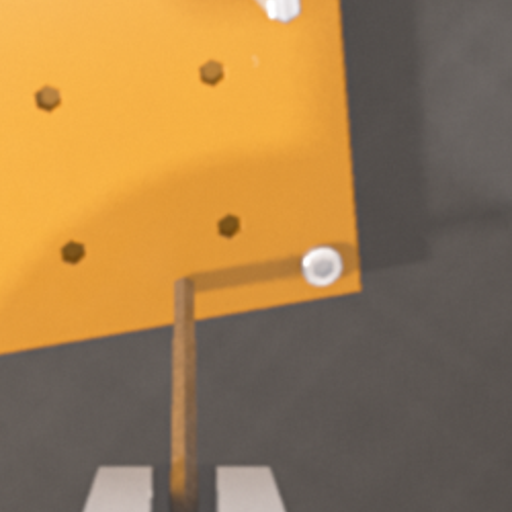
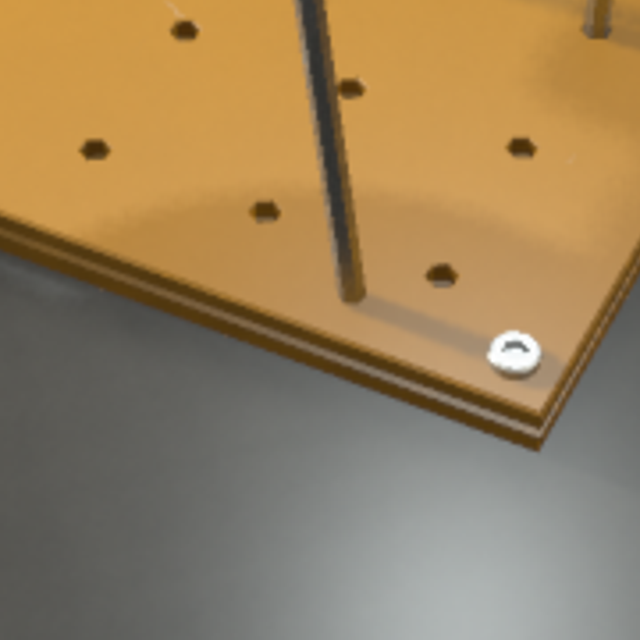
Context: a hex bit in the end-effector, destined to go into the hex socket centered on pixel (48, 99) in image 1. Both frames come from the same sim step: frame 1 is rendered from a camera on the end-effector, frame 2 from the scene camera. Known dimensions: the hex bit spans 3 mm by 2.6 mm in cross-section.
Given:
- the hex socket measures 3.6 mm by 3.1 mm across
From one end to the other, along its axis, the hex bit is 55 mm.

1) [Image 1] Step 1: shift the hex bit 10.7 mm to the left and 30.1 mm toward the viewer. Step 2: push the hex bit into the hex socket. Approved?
No. Swing the hex bit's rear end 8° to the right, pivoting on its tip. Turn it 7° anticlockwise, as seen from its rear end. Then make that move, and push it straight in.
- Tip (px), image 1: (184, 285)
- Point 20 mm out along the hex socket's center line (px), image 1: (57, 154)
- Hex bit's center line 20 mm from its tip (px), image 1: (184, 361)
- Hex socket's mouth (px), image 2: (351, 88)
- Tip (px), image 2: (352, 296)
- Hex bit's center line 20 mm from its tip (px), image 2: (331, 155)
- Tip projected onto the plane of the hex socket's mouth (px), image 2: (352, 298)
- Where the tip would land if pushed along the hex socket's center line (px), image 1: (183, 284)
